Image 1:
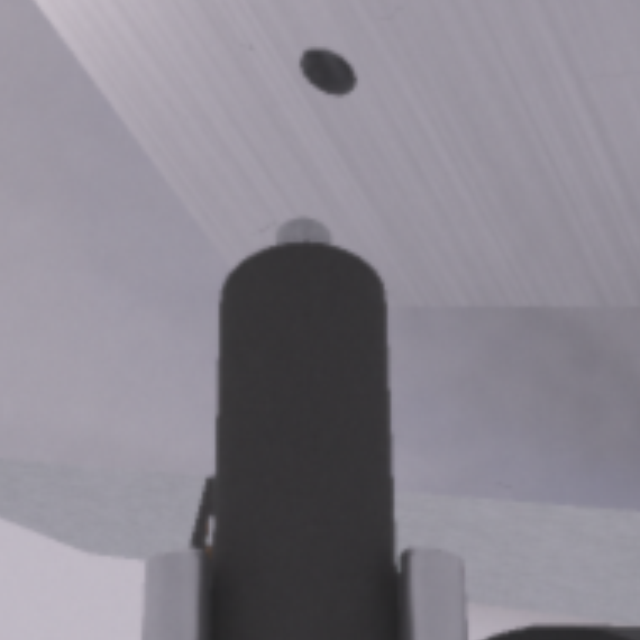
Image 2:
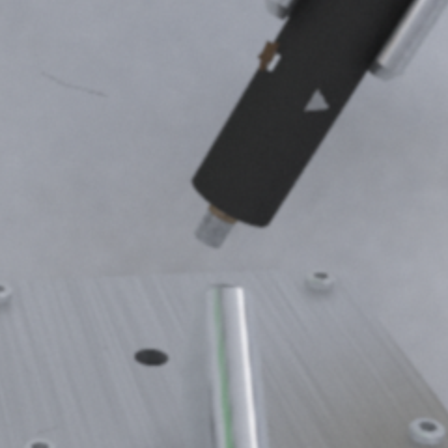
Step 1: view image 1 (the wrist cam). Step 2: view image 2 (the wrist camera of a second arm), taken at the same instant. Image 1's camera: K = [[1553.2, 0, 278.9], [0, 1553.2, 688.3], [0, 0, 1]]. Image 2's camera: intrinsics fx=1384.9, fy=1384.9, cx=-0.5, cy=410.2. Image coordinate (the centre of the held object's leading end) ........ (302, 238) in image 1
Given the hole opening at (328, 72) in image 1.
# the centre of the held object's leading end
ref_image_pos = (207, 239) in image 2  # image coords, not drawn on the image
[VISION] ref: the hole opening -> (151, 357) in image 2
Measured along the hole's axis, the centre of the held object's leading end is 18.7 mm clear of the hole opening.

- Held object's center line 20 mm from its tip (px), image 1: (303, 444)
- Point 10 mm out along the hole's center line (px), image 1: (281, 162)
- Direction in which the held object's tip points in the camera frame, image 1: [0.00, -0.88, 0.48]
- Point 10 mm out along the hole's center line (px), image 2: (156, 297)
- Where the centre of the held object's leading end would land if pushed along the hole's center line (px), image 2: (194, 353)
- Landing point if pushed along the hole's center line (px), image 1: (392, 59)
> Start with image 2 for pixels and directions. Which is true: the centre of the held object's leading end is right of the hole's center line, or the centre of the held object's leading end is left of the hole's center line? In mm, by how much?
6.4 mm right
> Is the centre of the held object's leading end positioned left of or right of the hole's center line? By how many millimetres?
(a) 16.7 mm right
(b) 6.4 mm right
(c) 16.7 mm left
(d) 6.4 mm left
b
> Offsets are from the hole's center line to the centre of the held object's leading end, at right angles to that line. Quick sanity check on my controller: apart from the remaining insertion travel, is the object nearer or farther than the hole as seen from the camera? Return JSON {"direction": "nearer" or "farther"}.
{"direction": "farther"}
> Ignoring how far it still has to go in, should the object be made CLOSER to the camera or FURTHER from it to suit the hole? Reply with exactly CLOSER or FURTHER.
CLOSER
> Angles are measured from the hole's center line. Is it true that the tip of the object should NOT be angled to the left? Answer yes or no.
yes
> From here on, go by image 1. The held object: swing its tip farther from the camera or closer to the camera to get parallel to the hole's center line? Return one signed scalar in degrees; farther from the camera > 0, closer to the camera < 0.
-16
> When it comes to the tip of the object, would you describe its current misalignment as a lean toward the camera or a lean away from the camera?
Away
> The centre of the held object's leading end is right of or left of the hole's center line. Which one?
Right
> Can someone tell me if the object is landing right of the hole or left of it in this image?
It's landing right of it.
